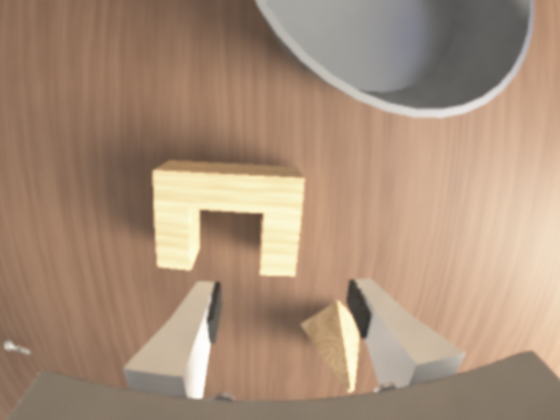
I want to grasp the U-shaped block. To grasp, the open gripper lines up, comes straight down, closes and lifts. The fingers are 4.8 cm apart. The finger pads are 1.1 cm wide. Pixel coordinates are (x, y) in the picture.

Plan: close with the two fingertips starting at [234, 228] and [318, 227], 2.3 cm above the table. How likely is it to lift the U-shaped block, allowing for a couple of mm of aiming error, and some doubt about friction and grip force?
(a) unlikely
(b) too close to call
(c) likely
c
